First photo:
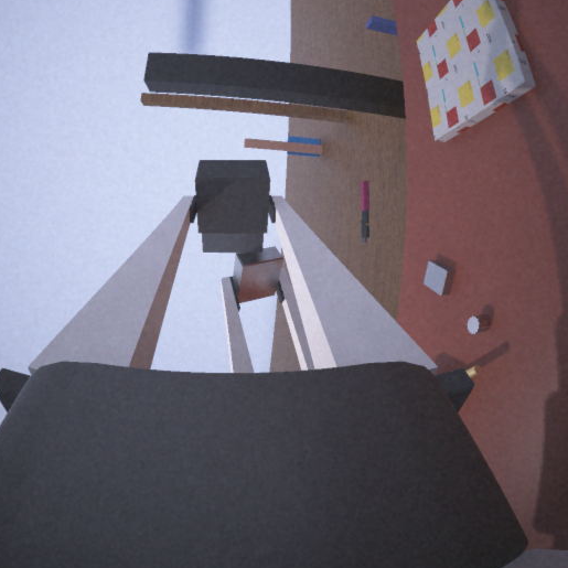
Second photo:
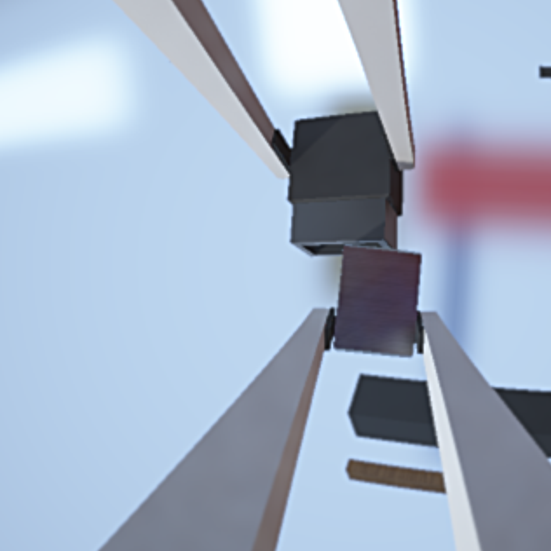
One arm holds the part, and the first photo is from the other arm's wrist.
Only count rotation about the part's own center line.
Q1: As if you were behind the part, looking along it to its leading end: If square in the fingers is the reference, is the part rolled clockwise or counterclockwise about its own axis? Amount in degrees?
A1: Clockwise, 5 degrees

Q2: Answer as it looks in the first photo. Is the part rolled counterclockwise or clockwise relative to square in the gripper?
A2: Counterclockwise
